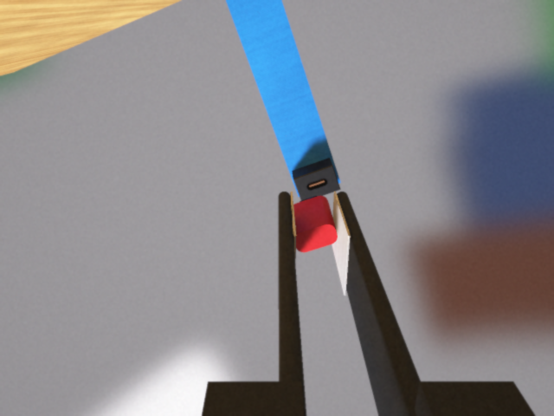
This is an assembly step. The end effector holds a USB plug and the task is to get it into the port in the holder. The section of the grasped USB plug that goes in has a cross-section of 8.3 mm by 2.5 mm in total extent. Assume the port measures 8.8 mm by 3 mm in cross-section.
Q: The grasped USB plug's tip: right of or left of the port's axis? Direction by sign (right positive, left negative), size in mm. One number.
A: -4.8
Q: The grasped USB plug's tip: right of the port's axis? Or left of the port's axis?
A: left
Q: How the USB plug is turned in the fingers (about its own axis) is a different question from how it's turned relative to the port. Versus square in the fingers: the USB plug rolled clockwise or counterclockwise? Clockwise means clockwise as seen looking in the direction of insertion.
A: counterclockwise
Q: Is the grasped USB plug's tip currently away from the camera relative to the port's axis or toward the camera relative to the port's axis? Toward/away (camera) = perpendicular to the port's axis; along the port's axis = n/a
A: away
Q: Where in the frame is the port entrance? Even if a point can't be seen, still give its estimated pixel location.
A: (317, 184)
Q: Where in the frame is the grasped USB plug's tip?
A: (308, 200)
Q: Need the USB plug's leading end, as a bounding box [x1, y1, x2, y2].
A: [298, 195, 319, 205]
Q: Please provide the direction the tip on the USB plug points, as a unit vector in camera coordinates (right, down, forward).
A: [0.00, -0.40, 0.92]
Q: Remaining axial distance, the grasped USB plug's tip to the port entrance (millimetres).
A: 10.7 mm
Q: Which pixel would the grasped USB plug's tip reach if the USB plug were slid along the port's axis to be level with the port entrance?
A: (306, 191)
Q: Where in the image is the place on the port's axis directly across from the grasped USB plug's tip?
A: (319, 193)
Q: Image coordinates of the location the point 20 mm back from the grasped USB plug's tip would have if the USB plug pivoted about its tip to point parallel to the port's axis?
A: (313, 222)
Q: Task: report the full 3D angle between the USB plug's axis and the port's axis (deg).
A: 1
